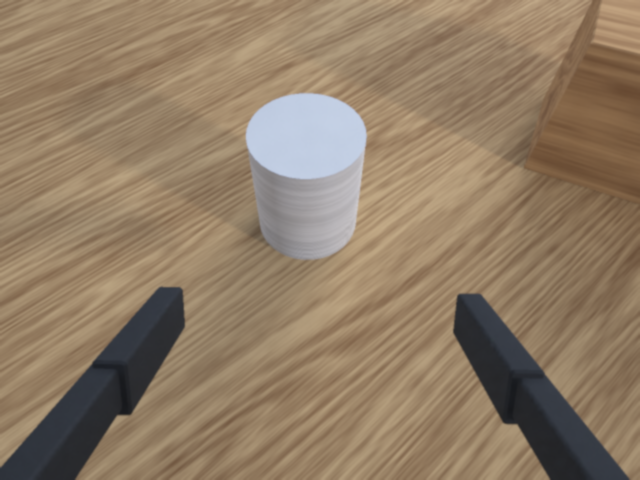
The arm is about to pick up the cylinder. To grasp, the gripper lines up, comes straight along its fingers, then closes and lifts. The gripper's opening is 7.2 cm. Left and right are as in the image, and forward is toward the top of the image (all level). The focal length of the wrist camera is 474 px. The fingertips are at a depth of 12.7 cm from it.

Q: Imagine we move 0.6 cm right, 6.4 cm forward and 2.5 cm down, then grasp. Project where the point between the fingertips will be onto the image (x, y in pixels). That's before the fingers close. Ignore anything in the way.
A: (333, 185)

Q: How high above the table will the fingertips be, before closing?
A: 3.3 cm

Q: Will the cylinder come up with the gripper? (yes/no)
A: yes

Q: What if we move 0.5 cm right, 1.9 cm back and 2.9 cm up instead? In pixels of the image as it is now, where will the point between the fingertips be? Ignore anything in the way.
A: (345, 334)

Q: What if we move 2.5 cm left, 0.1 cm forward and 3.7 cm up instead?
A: (198, 228)
